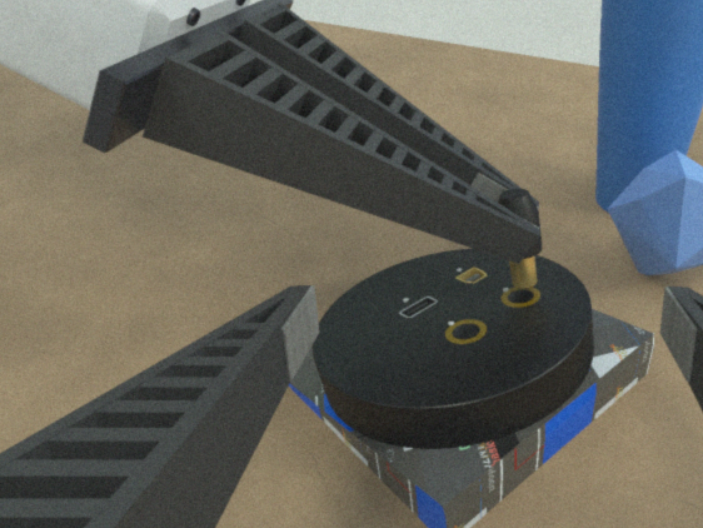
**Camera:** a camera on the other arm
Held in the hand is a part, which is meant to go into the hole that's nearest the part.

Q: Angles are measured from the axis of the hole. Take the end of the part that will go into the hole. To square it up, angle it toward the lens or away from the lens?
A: Away from the lens

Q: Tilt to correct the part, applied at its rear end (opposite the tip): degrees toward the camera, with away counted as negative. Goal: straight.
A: 3°

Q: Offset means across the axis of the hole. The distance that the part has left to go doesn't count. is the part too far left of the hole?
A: no
